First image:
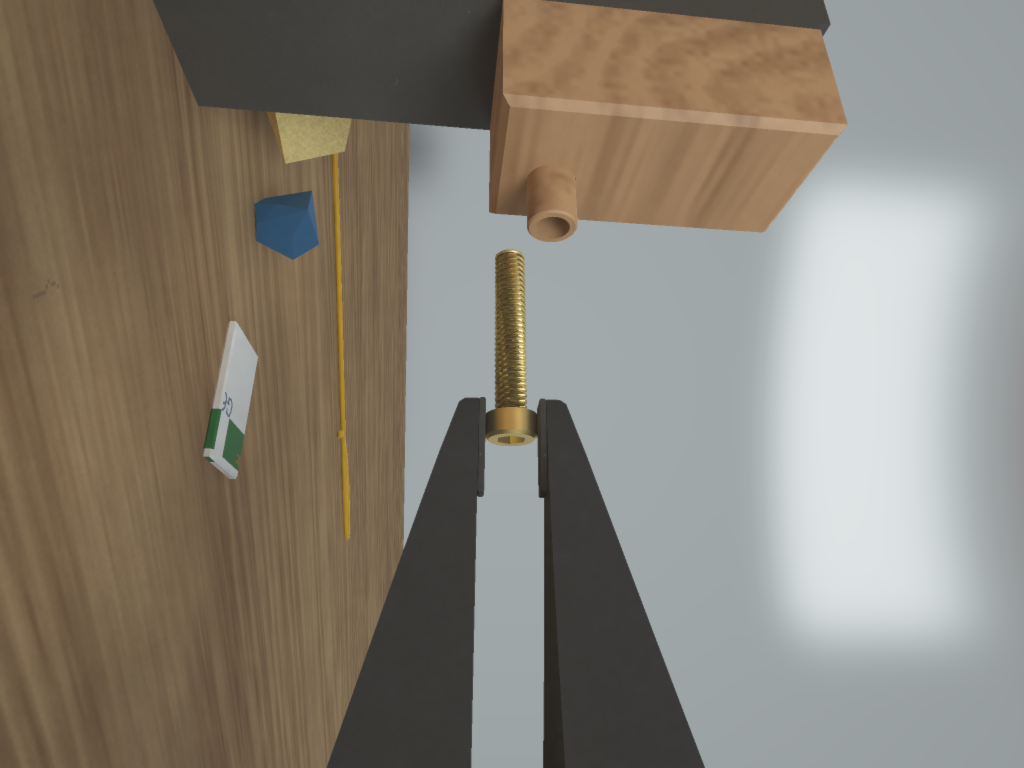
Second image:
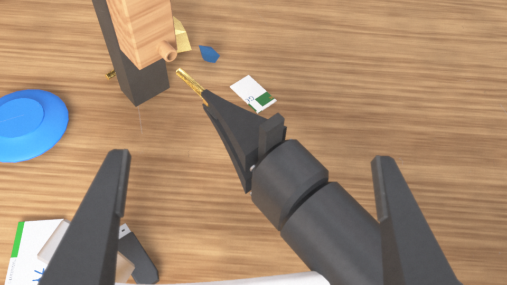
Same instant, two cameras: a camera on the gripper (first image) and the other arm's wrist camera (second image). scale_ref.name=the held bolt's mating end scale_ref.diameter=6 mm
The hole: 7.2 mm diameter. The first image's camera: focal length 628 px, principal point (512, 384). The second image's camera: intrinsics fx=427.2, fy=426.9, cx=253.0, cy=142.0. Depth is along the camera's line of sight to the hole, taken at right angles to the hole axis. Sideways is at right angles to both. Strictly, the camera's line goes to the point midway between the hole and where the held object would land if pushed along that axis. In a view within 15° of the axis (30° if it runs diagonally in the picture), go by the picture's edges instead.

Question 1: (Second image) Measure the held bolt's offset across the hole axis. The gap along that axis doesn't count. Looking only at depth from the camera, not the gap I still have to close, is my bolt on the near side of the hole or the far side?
It's on the far side.

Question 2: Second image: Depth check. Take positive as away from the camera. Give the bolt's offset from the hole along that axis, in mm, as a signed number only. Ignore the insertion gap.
+7.9

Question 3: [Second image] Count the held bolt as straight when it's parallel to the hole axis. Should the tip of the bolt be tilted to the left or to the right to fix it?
The tip should be tilted to the right.

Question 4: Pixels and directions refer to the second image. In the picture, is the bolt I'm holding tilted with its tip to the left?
Yes
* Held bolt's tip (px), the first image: (509, 257)
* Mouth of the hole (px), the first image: (552, 228)
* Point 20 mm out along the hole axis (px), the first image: (555, 314)
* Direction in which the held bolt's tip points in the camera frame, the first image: [-0.01, -0.93, 0.36]
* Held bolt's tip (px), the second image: (178, 71)
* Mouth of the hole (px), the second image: (171, 56)
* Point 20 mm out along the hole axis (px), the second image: (188, 72)
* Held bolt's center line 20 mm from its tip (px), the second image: (196, 87)
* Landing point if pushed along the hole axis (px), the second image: (172, 64)
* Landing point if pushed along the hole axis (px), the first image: (509, 224)

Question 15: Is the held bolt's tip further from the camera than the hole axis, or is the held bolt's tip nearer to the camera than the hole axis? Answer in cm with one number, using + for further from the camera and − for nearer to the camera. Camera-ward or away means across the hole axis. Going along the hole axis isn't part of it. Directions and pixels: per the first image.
-0.14

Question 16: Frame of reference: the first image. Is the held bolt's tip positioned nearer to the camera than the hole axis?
Yes
